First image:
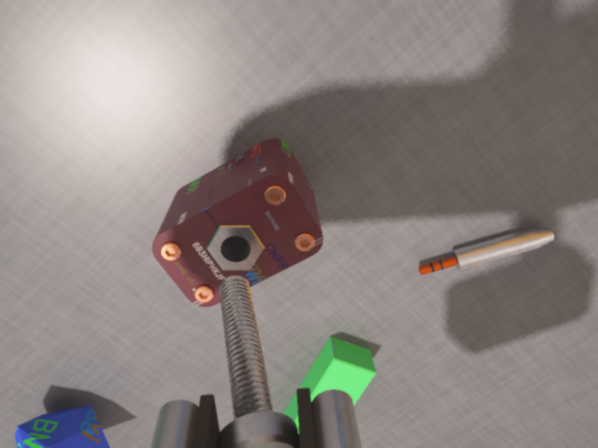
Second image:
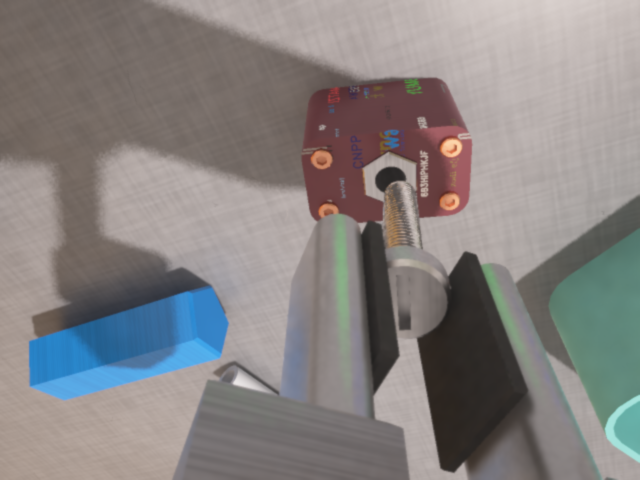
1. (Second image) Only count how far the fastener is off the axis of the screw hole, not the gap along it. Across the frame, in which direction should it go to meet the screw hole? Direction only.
left
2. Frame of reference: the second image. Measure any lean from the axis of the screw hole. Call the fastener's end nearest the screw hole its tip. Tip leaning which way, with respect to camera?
Away from the camera.
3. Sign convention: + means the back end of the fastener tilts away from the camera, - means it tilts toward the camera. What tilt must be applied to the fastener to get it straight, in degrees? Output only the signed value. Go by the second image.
+12
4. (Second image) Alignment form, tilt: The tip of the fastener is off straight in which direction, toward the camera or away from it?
The tip is off straight by 12° away from the camera.
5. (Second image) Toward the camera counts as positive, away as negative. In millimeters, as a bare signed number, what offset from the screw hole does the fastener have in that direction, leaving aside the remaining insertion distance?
3.2
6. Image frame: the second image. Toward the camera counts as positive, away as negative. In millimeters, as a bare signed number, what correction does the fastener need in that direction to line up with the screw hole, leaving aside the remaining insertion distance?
-3.2
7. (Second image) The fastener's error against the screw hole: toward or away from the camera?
Toward
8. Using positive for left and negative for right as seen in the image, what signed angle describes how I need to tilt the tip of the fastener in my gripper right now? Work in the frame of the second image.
3°
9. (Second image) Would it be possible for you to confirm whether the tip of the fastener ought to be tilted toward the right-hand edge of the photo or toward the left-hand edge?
It ought to be tilted toward the left-hand edge.
